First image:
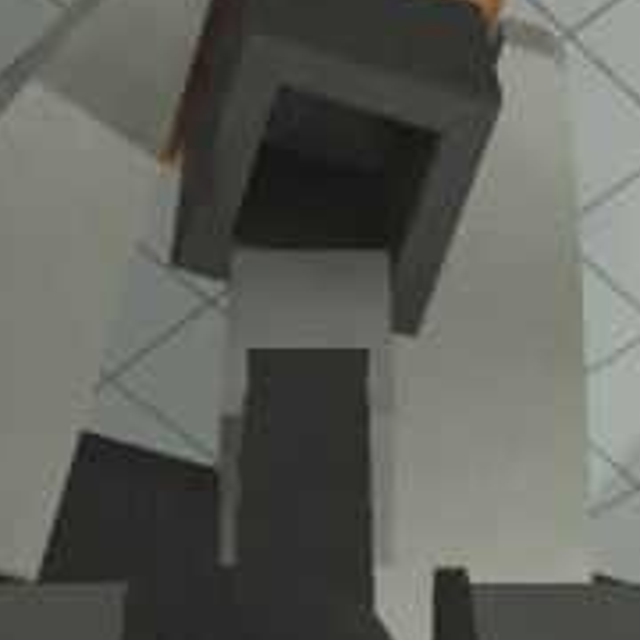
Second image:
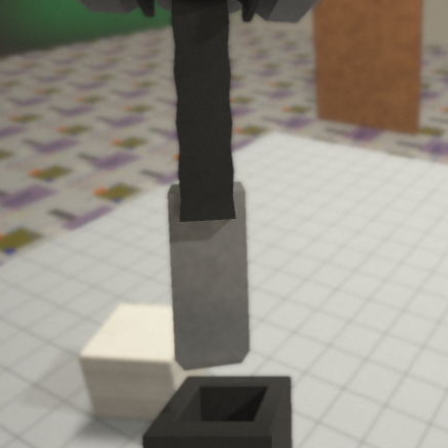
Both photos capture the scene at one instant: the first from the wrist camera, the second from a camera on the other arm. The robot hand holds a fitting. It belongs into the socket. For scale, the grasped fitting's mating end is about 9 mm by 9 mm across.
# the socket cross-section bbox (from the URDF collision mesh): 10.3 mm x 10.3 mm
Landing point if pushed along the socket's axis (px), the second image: (214, 417)
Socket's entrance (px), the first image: (333, 187)
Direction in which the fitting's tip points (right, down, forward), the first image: [0.01, -0.53, 0.85]
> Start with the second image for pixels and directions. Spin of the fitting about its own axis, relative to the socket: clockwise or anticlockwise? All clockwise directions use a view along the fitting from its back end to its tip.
Anticlockwise
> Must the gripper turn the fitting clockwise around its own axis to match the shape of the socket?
Yes
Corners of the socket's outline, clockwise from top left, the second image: (199, 383), (267, 383), (252, 420), (175, 420)
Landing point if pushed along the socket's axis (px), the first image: (310, 251)
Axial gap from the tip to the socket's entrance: 8.6 mm
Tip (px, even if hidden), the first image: (310, 306)
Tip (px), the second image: (213, 355)
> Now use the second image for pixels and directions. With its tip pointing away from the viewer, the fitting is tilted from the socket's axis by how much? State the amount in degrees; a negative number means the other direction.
2
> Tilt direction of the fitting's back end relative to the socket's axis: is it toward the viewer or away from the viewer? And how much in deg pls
Toward, 2°
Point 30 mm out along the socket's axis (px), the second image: (219, 191)
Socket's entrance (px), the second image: (224, 400)
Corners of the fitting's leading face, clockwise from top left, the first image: (251, 252), (369, 252), (367, 359), (252, 358)
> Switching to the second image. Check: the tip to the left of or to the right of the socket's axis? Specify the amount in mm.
Left, 1.3 mm
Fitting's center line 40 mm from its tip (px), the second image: (201, 48)
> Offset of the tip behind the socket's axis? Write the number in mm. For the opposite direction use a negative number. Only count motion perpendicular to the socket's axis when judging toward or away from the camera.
-4.3
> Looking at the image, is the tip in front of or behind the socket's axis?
In front
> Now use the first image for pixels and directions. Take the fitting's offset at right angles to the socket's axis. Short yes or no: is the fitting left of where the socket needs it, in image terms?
Yes
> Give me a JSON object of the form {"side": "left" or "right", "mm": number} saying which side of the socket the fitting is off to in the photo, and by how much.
{"side": "left", "mm": 1.5}
